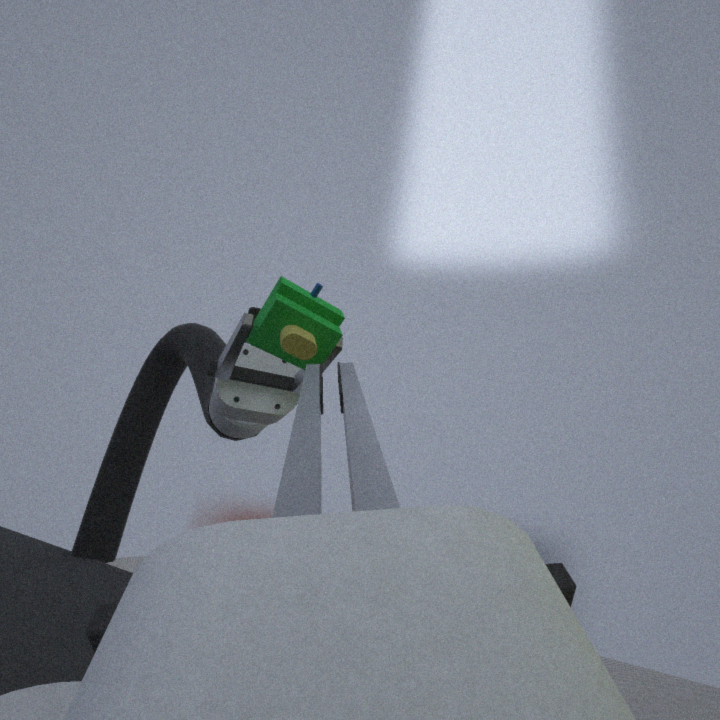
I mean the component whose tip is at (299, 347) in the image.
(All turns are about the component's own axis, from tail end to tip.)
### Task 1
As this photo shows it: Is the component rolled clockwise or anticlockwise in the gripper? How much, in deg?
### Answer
clockwise, 14 degrees
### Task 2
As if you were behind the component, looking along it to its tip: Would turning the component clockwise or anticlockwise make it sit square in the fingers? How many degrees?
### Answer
clockwise, 14 degrees
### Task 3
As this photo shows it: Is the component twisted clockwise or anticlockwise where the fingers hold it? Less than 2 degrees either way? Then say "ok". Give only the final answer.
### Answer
clockwise
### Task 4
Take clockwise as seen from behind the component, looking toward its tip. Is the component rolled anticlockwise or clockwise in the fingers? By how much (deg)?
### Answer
anticlockwise, 14 degrees
